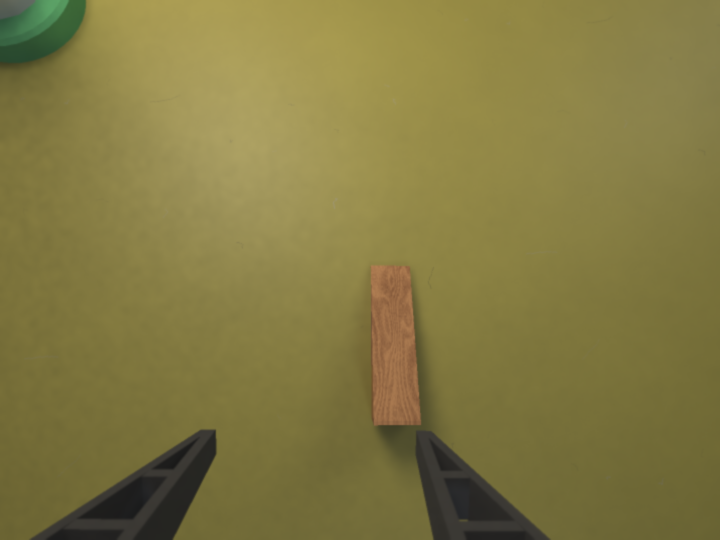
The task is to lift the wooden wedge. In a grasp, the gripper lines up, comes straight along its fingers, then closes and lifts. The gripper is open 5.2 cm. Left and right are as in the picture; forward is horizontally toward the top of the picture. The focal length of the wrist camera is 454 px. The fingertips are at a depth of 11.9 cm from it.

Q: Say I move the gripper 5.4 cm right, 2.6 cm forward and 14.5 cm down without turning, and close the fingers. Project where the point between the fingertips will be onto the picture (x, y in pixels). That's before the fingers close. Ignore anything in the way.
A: (429, 357)

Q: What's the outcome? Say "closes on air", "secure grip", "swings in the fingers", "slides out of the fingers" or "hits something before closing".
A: hits something before closing

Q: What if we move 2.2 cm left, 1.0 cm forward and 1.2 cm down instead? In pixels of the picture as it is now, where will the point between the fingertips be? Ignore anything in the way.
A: (244, 401)

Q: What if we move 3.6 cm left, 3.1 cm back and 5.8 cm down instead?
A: (229, 506)

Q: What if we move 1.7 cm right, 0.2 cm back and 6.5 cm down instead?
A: (372, 422)

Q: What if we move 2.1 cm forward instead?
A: (317, 360)

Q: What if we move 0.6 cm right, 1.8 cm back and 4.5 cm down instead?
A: (342, 476)

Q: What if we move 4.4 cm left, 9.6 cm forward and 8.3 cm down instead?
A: (243, 207)

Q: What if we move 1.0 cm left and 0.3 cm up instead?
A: (277, 443)
